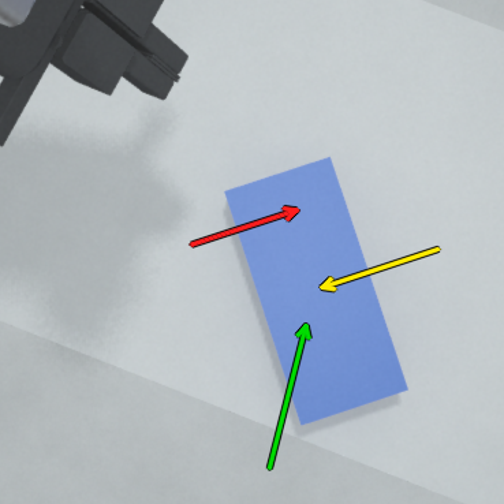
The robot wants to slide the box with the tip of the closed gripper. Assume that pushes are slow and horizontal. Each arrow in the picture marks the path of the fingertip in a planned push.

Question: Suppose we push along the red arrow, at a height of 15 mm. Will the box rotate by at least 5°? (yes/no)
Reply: yes
